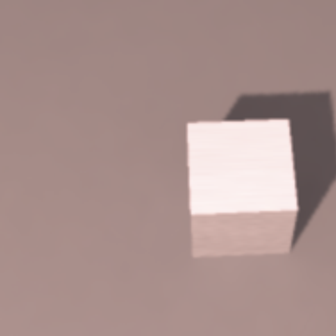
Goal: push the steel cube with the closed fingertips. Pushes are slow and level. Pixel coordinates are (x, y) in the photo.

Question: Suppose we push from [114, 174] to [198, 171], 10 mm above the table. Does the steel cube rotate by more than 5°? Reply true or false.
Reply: true
